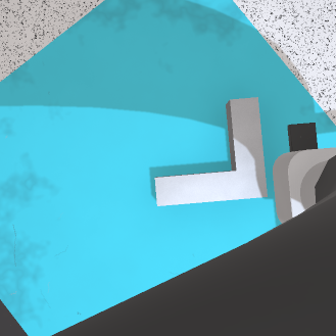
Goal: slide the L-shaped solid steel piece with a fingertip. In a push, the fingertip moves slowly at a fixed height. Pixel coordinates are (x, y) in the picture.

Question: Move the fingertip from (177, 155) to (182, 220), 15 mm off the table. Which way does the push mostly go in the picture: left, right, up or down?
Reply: down

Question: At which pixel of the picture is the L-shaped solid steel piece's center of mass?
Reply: (223, 166)

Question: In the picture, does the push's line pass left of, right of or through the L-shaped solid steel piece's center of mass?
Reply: Left of it

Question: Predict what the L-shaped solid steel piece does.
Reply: It slides, and turns counterclockwise by about 40° (seen from above).
